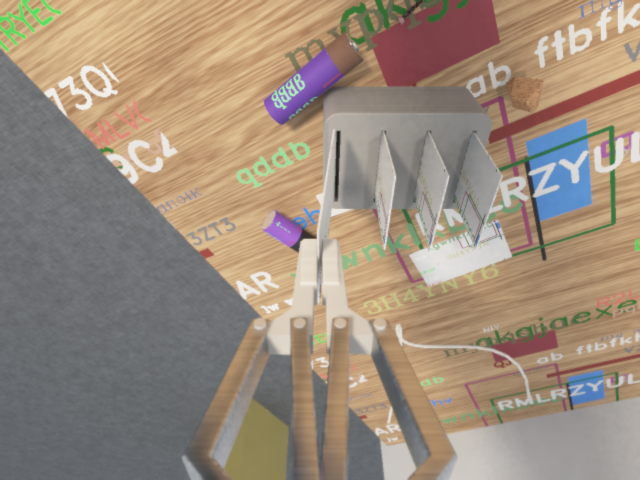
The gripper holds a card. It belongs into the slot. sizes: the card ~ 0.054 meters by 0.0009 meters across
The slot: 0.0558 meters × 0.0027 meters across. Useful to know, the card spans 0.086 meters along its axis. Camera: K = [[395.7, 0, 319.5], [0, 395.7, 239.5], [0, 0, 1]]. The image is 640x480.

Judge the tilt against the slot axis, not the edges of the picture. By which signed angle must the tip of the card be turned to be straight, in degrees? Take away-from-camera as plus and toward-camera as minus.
+4°

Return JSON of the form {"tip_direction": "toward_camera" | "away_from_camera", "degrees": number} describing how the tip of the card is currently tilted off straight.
{"tip_direction": "toward_camera", "degrees": 4}

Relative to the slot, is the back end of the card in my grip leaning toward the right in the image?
No

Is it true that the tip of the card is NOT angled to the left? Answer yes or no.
yes

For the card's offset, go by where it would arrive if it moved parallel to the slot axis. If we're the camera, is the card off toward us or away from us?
toward us

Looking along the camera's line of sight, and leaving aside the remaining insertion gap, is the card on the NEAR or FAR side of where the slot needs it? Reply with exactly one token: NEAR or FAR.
NEAR
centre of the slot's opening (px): [337, 169]
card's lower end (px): [333, 167]
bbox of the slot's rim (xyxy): [334, 131, 340, 202]
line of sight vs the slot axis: 31°
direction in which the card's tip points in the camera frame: [0.11, -0.71, 0.70]
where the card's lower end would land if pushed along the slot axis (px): [332, 155]
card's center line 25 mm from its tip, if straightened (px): [334, 189]
